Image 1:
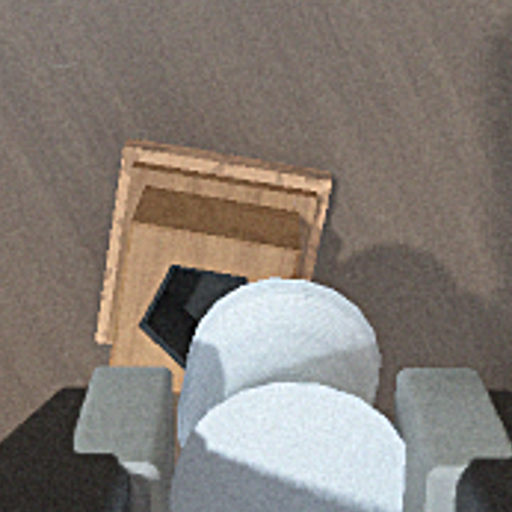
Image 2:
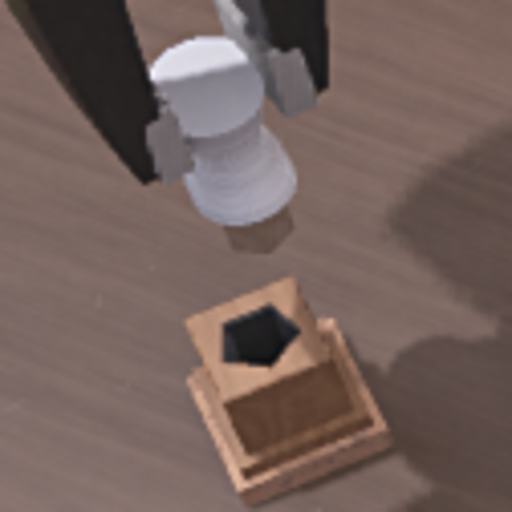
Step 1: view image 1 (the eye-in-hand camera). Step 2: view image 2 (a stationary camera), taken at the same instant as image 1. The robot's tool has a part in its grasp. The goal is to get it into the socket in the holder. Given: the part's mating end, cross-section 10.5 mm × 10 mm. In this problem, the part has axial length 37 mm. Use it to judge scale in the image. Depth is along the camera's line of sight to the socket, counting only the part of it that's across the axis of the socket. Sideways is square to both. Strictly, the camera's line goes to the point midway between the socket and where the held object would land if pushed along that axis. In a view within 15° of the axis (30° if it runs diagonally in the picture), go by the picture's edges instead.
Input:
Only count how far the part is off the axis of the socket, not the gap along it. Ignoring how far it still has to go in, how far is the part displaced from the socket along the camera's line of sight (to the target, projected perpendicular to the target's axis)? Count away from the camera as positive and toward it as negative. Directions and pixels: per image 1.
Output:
-5.7 mm
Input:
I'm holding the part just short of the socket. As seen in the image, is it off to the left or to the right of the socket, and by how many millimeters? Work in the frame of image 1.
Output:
To the right, 7.6 mm
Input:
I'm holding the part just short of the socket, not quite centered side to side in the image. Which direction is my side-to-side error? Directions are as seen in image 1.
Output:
Rightward.
